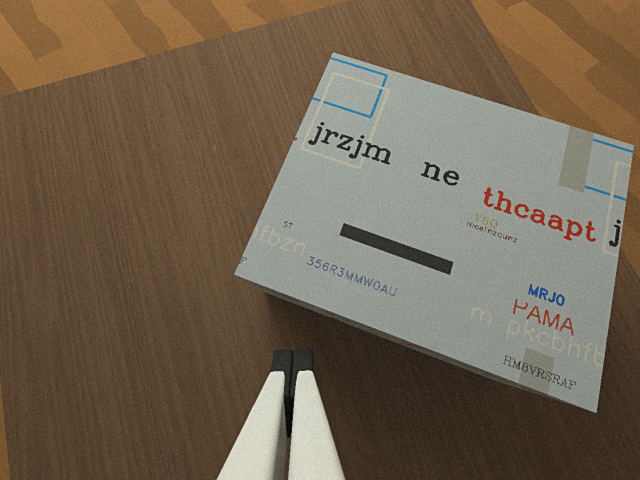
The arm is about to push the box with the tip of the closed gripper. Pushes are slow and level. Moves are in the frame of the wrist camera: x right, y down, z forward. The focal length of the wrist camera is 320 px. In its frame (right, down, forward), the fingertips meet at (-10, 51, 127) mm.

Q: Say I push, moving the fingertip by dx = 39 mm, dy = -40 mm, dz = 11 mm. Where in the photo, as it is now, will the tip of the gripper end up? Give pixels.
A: (387, 264)

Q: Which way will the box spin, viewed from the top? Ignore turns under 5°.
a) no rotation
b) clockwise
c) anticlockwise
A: a
